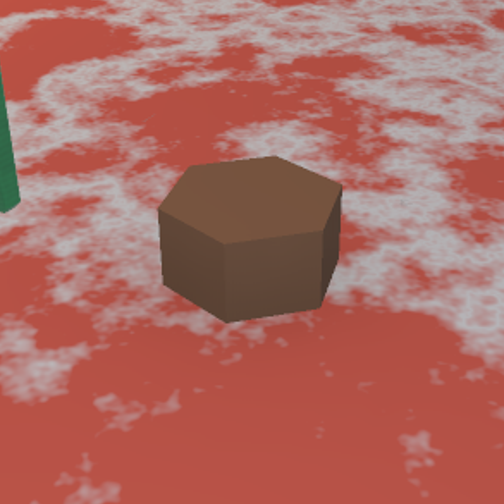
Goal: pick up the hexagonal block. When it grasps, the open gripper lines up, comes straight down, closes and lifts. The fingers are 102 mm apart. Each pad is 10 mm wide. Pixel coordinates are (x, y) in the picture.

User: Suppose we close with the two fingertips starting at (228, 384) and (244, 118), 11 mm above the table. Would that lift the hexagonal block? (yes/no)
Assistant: yes
